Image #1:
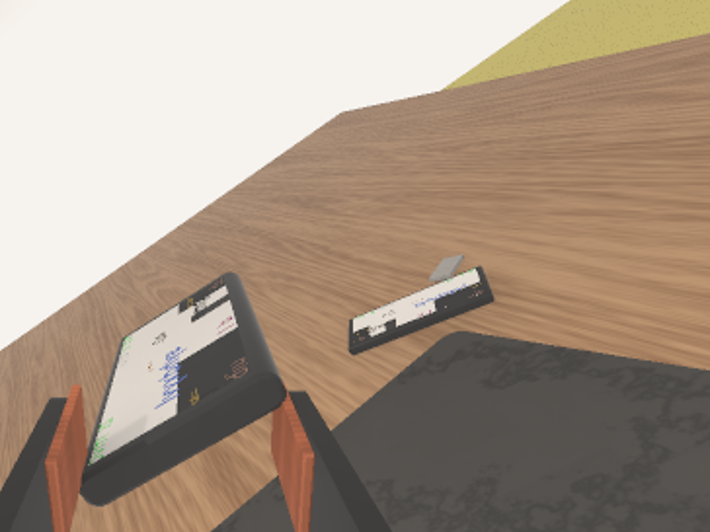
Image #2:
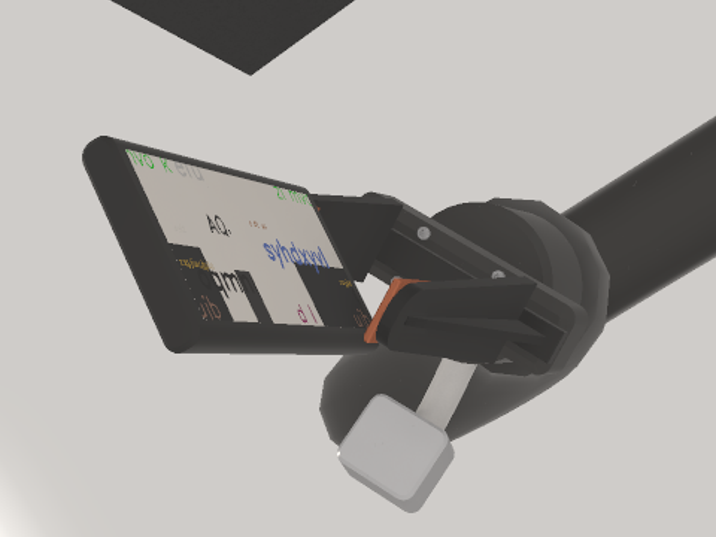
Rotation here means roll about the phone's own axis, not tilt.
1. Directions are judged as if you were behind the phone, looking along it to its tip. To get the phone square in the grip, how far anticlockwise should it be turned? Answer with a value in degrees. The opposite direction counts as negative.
-31.3
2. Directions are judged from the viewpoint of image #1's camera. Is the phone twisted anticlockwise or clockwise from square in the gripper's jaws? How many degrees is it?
Anticlockwise, 31.3°
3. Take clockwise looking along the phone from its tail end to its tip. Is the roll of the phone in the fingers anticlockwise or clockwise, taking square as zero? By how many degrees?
Anticlockwise, 31.3°
